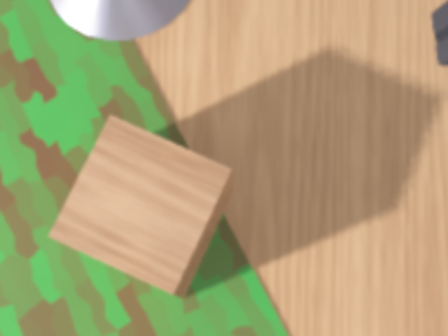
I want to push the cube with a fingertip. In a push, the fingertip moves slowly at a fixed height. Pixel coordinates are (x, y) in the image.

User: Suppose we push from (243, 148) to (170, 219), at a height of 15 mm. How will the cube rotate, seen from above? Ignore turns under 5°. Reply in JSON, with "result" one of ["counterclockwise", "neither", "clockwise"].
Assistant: {"result": "clockwise"}
